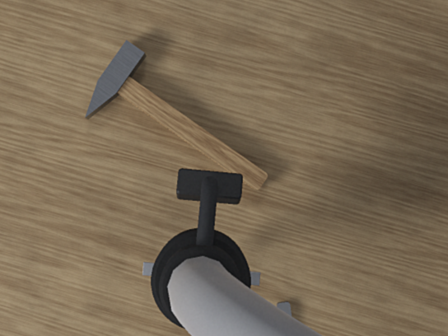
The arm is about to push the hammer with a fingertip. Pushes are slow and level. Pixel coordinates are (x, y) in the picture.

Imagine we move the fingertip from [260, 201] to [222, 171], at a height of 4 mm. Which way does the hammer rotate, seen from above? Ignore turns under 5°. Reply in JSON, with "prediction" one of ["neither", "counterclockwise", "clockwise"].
{"prediction": "neither"}
